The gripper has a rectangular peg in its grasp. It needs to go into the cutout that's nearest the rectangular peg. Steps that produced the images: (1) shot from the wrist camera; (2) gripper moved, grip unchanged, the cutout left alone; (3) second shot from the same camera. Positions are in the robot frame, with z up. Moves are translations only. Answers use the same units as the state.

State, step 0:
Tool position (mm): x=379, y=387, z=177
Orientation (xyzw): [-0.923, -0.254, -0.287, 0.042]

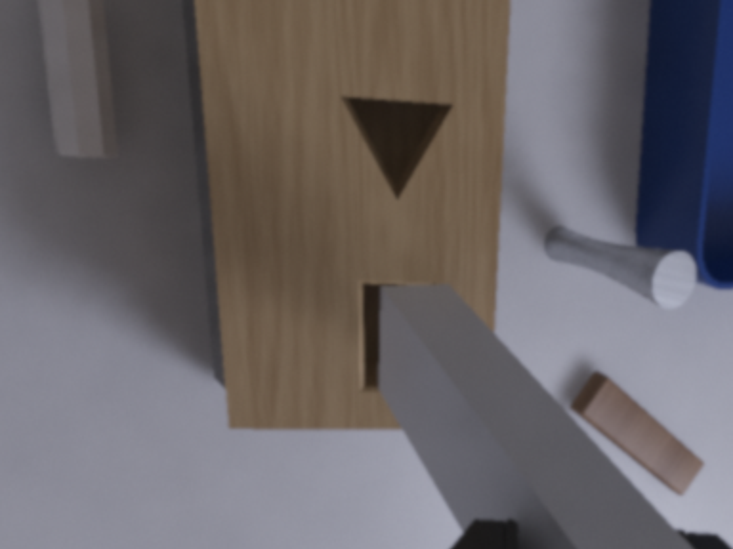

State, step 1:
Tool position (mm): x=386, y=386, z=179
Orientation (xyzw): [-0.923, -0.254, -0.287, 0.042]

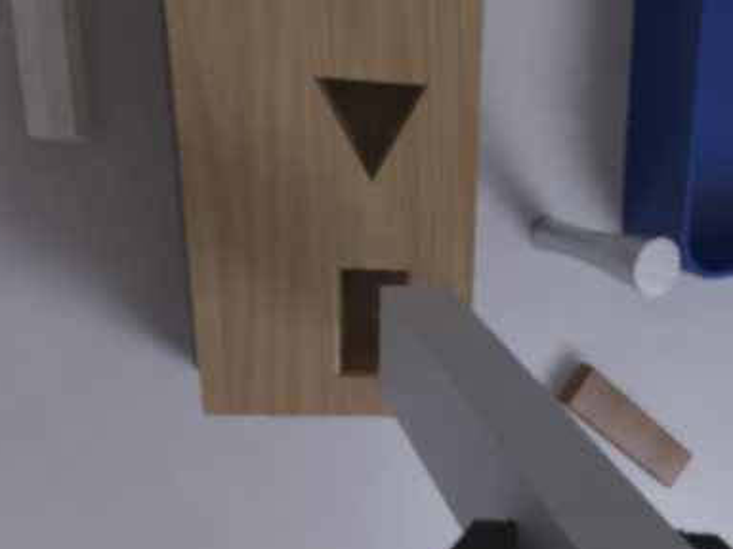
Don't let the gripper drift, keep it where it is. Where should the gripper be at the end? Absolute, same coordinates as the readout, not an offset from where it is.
x=386, y=386, z=179
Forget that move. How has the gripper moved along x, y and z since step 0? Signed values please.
x=7, y=-1, z=2
